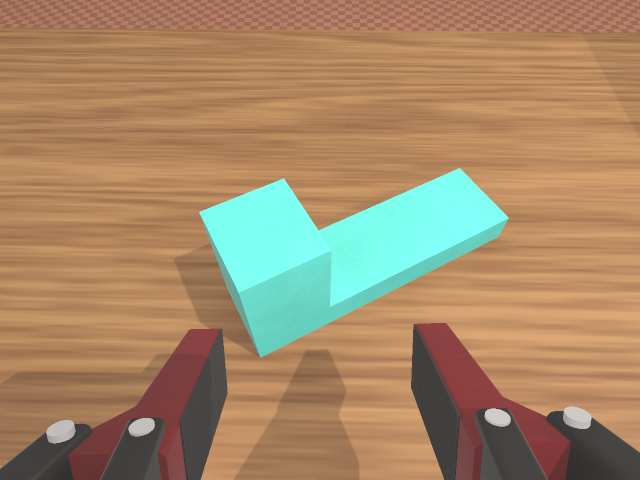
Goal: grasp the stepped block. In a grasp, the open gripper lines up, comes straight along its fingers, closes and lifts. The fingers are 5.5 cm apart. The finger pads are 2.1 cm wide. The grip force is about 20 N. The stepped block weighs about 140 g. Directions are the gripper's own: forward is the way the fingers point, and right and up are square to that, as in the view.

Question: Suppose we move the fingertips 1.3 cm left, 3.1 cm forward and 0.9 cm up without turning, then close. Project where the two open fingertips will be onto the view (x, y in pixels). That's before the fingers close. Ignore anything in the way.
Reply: [202, 294] and [357, 290]

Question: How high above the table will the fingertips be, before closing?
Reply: 5.3 cm

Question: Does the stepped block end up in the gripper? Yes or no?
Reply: No
